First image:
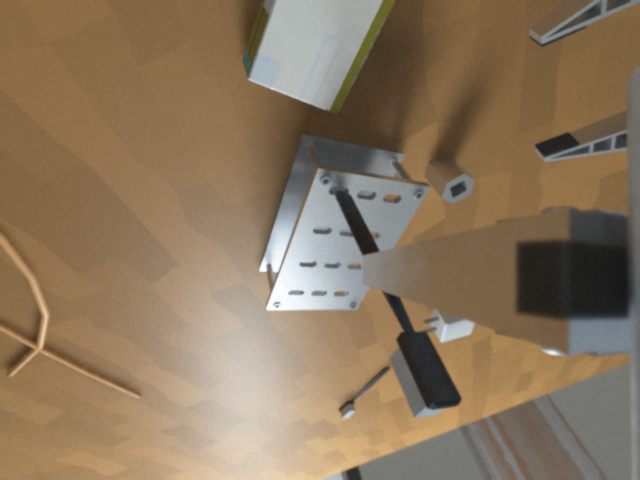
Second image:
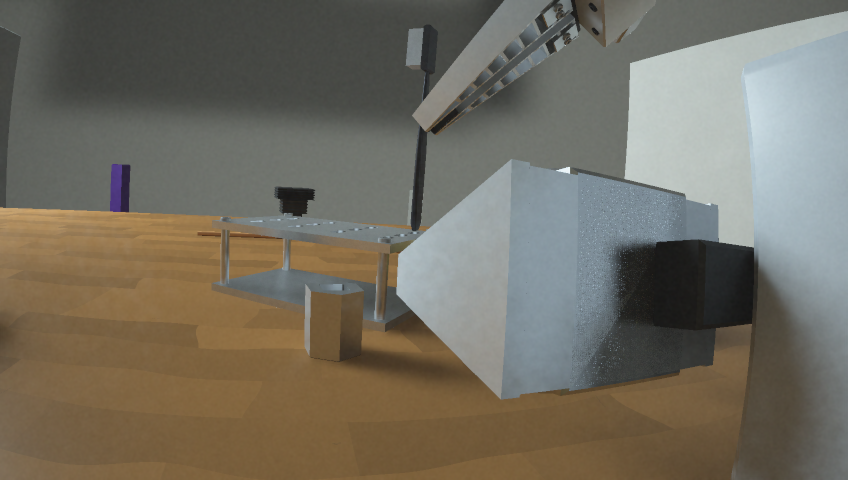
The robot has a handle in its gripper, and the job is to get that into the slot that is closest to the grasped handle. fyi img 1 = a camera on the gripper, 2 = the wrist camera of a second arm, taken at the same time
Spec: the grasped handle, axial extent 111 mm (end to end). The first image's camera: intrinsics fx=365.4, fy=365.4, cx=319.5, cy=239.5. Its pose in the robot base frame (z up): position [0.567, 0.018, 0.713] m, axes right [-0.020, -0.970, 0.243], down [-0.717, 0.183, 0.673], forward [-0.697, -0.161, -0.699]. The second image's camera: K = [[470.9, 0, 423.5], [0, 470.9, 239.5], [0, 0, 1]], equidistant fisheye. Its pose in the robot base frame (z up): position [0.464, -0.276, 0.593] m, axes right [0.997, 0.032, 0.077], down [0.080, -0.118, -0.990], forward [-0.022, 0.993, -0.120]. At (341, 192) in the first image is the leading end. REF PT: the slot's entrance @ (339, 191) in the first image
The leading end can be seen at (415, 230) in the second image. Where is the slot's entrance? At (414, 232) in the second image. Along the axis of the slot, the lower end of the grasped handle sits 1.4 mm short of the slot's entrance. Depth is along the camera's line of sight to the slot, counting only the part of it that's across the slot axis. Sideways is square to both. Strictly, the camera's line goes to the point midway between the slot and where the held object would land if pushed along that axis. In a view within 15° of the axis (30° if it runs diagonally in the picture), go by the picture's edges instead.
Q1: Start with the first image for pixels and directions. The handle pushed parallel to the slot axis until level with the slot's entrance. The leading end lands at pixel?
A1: (340, 190)

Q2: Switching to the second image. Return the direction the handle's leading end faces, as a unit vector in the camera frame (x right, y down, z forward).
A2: [-0.08, 0.99, 0.12]

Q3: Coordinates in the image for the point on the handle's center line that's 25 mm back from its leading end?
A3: (418, 183)

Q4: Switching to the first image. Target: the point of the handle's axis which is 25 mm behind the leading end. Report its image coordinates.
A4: (356, 223)

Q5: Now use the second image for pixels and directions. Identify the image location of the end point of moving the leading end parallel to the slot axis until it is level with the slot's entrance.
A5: (414, 233)

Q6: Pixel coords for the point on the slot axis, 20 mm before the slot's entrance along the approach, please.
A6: (417, 195)

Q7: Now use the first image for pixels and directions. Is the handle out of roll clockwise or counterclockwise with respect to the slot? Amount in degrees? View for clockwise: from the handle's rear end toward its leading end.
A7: 0 deg

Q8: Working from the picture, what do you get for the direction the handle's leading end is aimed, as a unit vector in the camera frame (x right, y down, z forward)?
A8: [-0.24, -0.67, 0.70]

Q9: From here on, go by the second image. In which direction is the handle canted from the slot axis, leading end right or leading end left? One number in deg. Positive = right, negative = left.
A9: 0

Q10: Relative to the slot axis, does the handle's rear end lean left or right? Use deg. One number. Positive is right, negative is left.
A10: 0
